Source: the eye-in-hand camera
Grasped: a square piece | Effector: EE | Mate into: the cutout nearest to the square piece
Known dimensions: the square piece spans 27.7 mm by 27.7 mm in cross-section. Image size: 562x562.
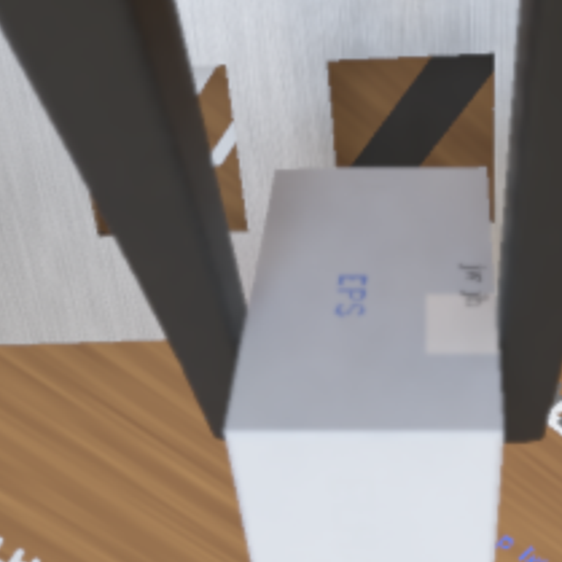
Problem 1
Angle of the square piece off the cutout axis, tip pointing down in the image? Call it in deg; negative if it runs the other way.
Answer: -15

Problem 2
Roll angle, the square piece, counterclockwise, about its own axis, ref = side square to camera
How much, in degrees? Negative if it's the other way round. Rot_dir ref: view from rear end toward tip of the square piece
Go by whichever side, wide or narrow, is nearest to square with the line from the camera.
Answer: 5

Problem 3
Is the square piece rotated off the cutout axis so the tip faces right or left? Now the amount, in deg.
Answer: 1 degree left

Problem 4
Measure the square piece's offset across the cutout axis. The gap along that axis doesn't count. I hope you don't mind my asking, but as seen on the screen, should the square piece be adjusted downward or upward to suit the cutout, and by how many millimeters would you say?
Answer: Upward, 3.4 mm

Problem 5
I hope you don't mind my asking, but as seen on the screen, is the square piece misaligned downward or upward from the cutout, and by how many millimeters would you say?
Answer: Downward, 3.4 mm
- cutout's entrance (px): [413, 144]
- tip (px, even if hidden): [384, 257]
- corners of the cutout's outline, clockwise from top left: [326, 60], [494, 52], [494, 222], [340, 228]
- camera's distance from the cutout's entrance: 20.1 cm
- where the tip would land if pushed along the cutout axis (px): [397, 164]
